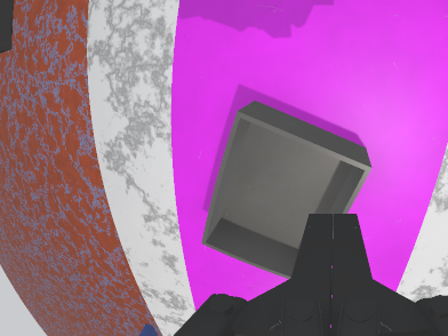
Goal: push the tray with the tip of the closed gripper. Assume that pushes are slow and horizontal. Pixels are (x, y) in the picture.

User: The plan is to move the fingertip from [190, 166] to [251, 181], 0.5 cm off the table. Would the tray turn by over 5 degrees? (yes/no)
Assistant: no
